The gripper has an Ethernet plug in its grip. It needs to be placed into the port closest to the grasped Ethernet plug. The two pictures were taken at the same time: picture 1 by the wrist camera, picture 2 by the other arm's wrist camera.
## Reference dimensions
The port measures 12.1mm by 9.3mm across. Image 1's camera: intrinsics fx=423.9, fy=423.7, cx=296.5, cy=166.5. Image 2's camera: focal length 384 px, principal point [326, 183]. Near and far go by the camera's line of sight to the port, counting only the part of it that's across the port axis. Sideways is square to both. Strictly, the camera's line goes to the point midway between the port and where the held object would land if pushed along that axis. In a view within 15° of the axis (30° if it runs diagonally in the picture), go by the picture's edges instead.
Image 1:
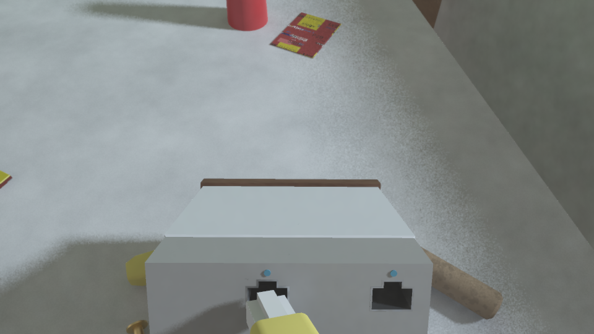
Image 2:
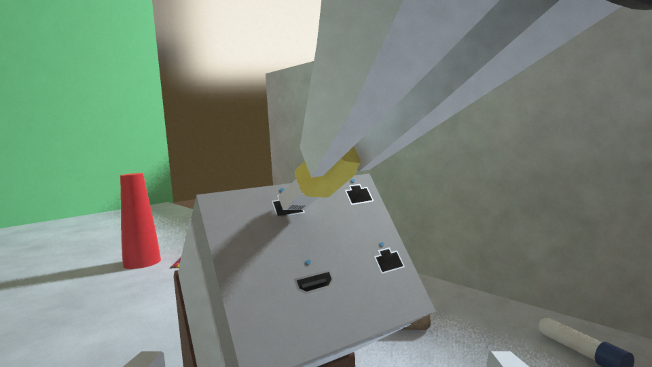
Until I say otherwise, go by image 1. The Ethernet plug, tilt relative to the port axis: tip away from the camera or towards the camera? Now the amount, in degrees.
2 degrees away
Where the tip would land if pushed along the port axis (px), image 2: [287, 208]
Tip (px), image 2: [290, 203]
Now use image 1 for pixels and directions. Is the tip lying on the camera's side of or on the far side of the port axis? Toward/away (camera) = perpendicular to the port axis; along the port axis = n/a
Far side
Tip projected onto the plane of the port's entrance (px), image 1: [266, 300]
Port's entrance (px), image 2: [288, 206]
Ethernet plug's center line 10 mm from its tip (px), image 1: [274, 326]
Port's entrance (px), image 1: [267, 298]
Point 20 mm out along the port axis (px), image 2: [303, 182]
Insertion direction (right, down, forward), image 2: [-0.37, 0.54, 0.76]
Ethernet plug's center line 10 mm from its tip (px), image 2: [304, 190]
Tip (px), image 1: [265, 308]
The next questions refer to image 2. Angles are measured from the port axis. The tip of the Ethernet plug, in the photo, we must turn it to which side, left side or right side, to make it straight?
right
